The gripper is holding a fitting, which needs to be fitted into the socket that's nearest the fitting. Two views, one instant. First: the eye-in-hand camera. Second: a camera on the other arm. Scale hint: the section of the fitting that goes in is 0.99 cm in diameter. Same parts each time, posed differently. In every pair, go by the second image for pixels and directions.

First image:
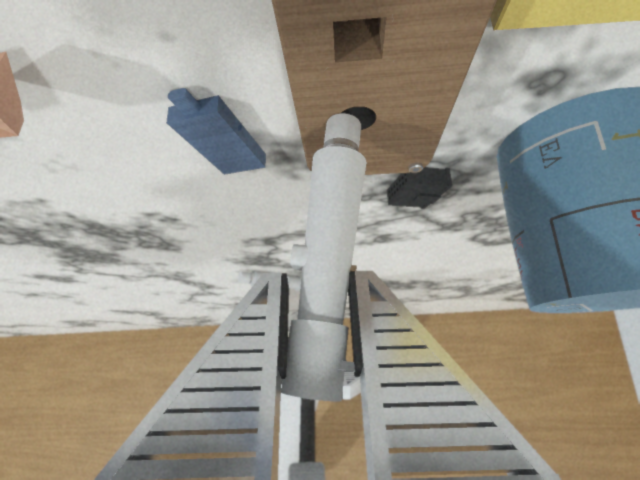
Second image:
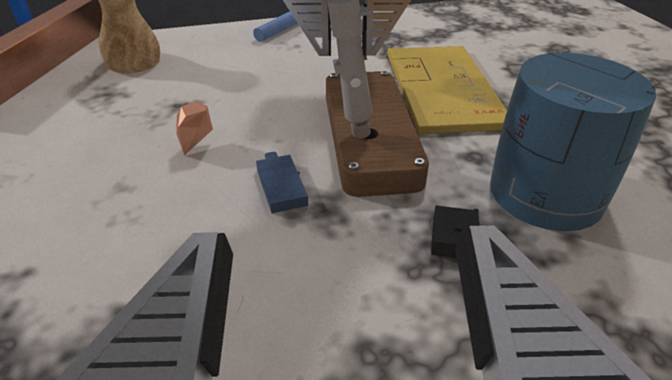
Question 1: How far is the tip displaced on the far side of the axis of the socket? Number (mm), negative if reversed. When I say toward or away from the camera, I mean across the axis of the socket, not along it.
-1.3

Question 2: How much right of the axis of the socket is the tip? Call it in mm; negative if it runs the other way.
-3.5

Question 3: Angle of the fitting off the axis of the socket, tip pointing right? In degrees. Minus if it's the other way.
8

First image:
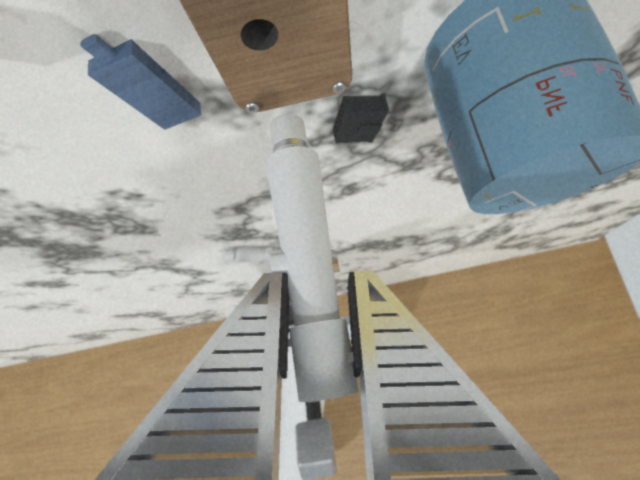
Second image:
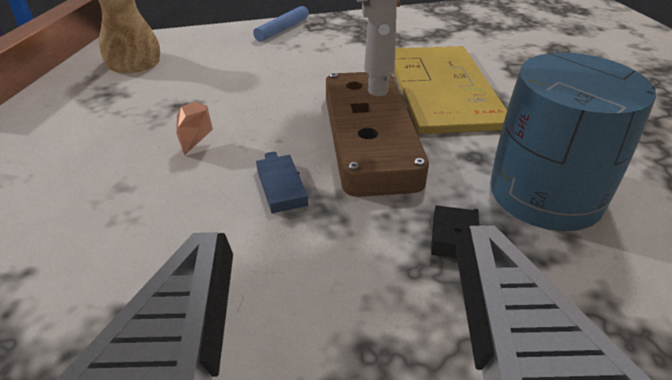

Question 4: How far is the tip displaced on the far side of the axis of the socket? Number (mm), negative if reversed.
-4.6

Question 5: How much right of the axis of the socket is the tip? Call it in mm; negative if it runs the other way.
4.1

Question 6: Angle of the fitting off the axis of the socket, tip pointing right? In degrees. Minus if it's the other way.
0

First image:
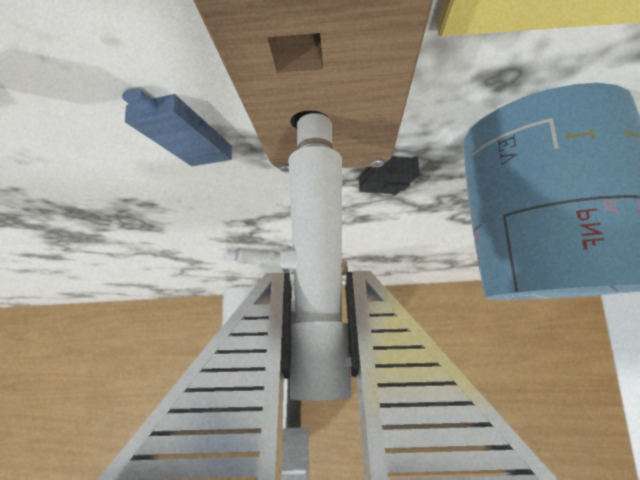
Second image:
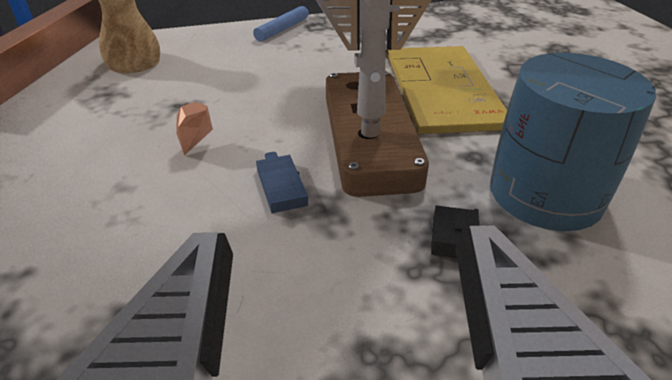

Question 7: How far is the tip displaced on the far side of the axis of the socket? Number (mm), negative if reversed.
-0.3

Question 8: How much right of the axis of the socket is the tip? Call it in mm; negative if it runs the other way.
1.4

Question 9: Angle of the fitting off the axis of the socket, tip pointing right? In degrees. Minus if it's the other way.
1

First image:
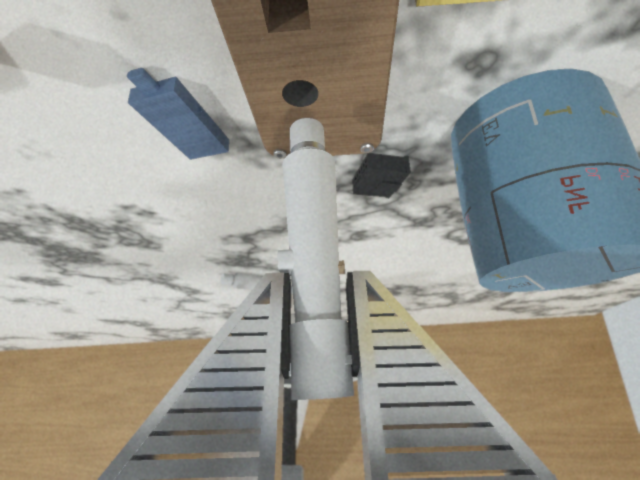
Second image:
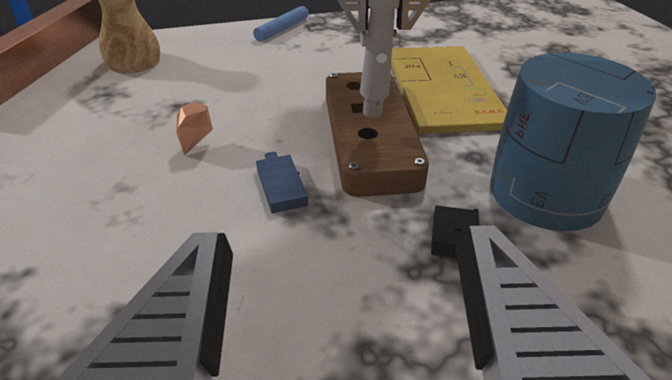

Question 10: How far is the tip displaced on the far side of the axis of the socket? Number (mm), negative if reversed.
-0.1

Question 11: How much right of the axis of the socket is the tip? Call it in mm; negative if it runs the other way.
1.8

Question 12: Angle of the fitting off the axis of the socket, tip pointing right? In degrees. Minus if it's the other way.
-2
